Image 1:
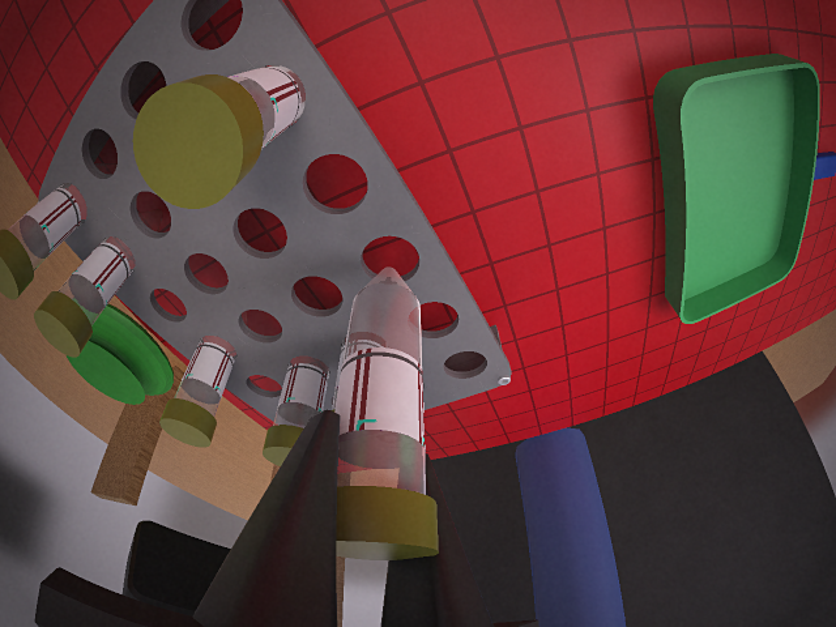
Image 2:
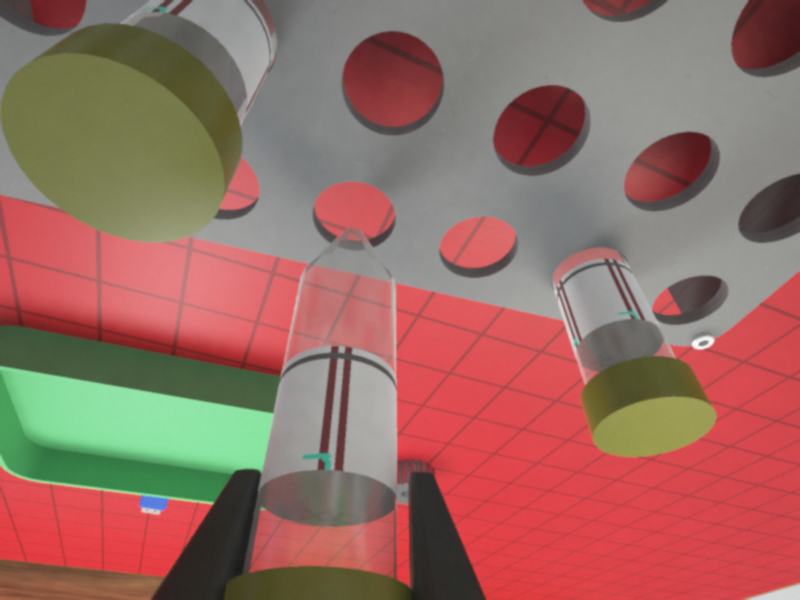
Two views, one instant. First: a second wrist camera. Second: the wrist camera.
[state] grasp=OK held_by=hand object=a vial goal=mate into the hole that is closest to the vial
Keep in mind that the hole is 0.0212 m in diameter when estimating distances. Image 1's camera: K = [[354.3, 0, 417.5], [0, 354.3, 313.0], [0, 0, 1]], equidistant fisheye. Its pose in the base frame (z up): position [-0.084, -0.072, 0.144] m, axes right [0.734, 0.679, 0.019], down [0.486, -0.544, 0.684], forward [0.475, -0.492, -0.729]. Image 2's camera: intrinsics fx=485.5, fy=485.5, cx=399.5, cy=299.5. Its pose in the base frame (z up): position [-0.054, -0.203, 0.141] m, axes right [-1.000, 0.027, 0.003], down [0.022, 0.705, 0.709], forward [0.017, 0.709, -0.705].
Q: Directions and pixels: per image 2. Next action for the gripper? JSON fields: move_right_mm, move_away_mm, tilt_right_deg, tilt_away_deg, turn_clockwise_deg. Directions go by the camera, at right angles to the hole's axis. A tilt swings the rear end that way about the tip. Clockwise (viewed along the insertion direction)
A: {"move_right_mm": -0.1, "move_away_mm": 0.0, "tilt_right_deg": 0, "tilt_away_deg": 0, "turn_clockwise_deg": 0}
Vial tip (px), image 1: (389, 273)
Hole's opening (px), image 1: (390, 261)
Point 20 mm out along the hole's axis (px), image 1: (387, 297)
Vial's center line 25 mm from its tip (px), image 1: (385, 324)
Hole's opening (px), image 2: (354, 218)
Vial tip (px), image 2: (352, 235)
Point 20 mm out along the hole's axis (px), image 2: (348, 270)
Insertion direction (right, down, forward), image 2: [0.00, -0.71, 0.71]
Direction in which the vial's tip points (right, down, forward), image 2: [-0.01, -0.71, 0.70]
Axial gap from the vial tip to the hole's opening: 7 mm
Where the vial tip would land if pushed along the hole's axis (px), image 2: (354, 218)
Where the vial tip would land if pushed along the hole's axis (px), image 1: (389, 261)
